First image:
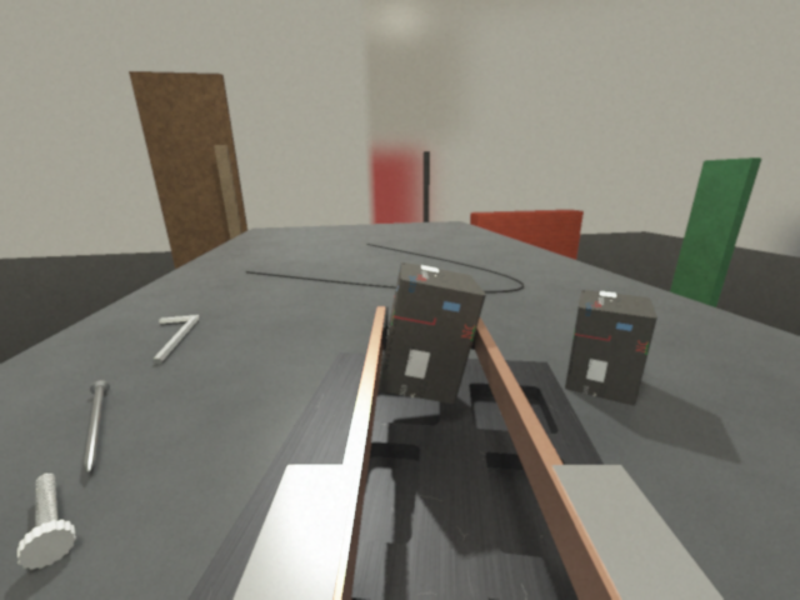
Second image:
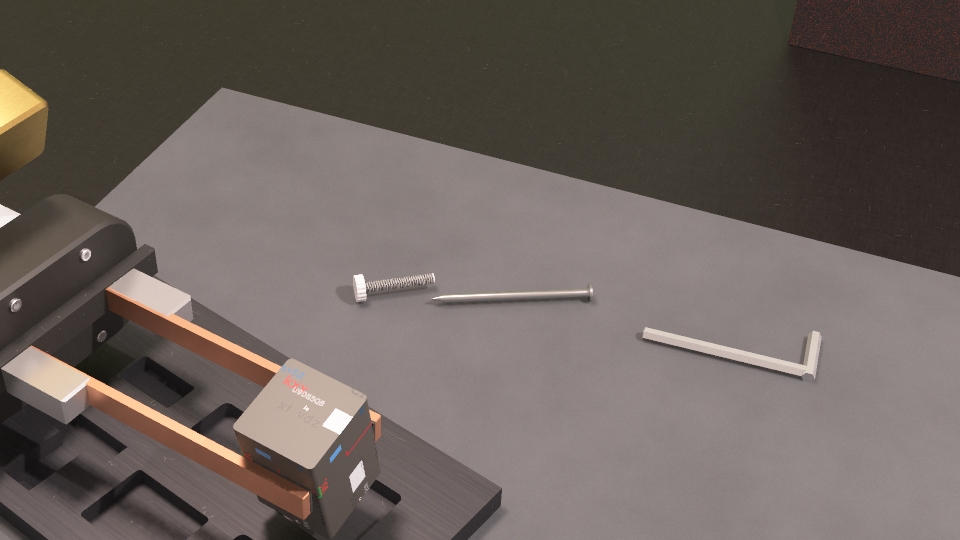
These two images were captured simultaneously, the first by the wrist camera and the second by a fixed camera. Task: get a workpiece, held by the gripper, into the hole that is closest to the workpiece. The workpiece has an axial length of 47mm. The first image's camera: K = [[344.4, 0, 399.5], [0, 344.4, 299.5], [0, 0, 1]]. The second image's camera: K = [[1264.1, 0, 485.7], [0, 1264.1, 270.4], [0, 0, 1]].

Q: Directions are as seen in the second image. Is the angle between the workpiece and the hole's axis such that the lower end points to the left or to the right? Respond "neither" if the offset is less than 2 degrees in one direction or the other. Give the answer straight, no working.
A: Right

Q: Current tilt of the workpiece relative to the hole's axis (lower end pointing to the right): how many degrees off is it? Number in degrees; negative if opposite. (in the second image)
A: 6

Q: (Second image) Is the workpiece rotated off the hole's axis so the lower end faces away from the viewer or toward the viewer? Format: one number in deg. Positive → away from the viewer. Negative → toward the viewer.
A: 10

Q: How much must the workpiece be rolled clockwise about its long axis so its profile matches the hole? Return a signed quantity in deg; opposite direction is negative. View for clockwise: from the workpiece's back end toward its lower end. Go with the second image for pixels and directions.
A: 6

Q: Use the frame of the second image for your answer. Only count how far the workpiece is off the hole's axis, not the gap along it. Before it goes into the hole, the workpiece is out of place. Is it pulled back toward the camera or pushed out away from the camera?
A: Pulled back

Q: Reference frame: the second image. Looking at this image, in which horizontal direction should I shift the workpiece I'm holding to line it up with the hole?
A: To the right.
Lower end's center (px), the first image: [415, 377]
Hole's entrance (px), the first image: [402, 398]
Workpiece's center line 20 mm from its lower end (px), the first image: [425, 336]
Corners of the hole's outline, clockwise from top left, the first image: [374, 377], [440, 380], [438, 425], [358, 420]
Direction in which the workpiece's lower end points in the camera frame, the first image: [-0.19, 0.93, 0.30]
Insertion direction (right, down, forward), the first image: [0.01, 0.94, 0.33]
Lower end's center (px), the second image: [319, 484]
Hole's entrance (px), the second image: [338, 502]
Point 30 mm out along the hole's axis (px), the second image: [335, 445]
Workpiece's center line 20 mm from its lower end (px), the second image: [311, 455]
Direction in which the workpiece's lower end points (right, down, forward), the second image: [0.03, 0.63, 0.77]
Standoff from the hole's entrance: 13.5 mm
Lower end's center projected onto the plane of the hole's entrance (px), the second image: [321, 509]
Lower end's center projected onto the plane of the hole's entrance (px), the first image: [415, 402]

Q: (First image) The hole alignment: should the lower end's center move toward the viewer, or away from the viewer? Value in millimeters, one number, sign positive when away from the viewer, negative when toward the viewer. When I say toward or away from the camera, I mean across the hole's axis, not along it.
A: 3.1

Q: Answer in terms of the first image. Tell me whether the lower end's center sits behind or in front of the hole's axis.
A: In front
